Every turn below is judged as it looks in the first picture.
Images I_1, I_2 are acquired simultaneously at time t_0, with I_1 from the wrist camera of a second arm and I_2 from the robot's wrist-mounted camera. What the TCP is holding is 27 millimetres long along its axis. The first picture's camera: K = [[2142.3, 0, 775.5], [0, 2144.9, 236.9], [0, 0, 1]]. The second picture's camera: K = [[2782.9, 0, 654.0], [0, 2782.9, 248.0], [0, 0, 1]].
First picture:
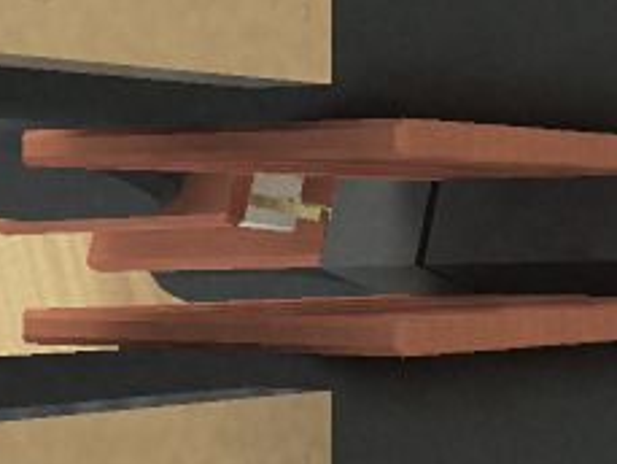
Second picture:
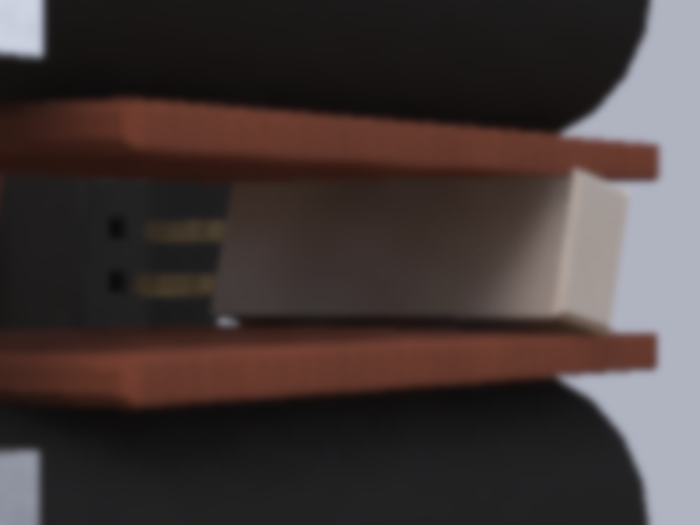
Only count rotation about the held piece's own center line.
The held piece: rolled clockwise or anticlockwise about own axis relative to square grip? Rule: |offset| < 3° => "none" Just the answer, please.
Anticlockwise

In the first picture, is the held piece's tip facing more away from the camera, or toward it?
Toward
